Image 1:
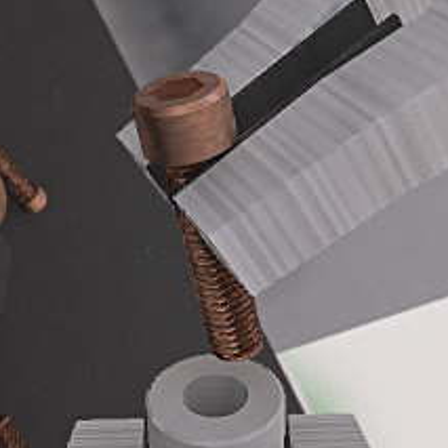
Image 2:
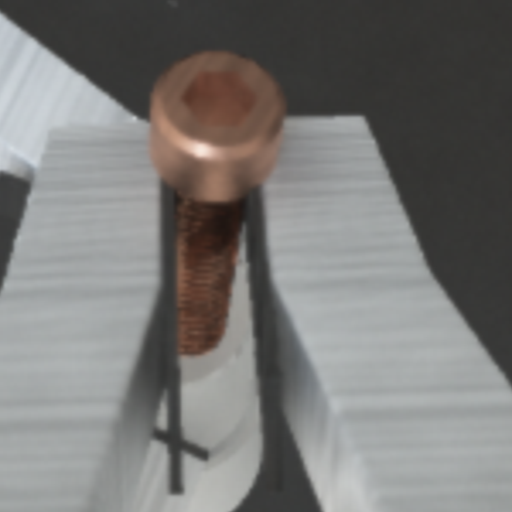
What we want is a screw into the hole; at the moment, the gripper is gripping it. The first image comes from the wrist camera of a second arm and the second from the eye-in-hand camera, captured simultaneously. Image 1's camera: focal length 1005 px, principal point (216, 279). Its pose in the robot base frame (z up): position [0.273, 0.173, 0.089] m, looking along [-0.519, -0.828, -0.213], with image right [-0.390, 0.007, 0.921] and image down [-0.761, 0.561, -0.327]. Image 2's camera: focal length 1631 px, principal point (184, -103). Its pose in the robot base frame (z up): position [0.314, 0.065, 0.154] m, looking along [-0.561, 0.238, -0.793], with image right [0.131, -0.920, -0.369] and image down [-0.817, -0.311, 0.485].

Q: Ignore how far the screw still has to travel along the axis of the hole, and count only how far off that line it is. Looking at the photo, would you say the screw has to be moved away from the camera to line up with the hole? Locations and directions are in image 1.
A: No
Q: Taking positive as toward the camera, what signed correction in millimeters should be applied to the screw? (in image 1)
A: +3.3 mm
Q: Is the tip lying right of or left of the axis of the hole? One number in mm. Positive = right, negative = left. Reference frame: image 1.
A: +2.6
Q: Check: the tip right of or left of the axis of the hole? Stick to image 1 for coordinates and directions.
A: Right
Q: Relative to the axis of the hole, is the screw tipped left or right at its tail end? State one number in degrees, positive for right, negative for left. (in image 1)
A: -10
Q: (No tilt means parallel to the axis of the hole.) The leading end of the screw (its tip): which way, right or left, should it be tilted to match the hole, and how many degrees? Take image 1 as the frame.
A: Left, 10°
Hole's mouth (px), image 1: (215, 395)
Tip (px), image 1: (237, 346)
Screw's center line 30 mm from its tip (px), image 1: (178, 94)
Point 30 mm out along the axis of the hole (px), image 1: (206, 147)
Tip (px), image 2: (189, 326)
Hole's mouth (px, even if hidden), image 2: (166, 302)
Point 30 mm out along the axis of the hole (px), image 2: (157, 140)
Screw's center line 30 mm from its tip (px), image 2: (218, 103)
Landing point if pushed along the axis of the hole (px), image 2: (190, 344)
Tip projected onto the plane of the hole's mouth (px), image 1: (238, 375)
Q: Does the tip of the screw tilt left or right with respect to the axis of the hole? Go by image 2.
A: Left
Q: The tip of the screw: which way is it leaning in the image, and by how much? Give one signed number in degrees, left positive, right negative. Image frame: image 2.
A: 5°
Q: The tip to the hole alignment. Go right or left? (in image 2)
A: Left
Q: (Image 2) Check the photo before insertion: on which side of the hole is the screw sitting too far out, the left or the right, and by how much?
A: The right, 1.8 mm
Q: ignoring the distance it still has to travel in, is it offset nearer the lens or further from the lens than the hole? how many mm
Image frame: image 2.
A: nearer the lens, 3.7 mm
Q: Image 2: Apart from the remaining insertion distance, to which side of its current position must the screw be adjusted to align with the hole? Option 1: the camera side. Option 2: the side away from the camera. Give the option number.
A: 2
